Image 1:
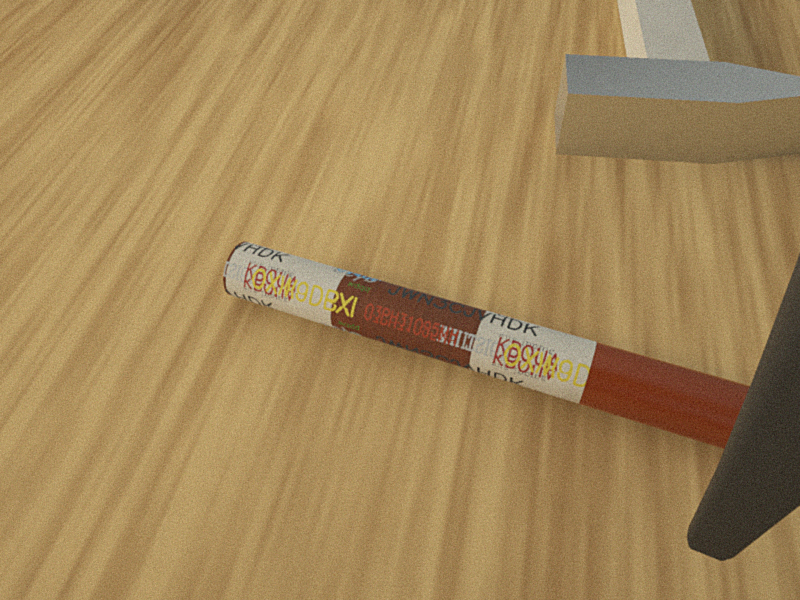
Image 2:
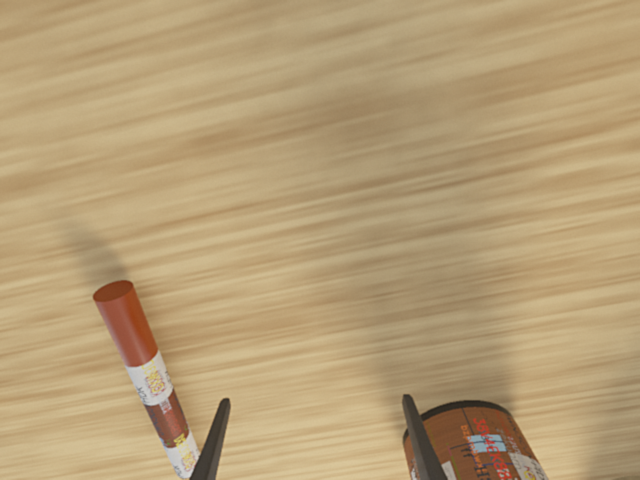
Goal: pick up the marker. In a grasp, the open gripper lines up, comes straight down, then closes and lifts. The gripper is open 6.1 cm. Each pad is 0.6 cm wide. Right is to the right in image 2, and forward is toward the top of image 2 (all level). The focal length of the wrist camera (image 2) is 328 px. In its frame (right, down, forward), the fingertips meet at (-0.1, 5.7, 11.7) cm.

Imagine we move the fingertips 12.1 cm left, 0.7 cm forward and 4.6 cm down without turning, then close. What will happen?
A finger hits the marker on the way in.
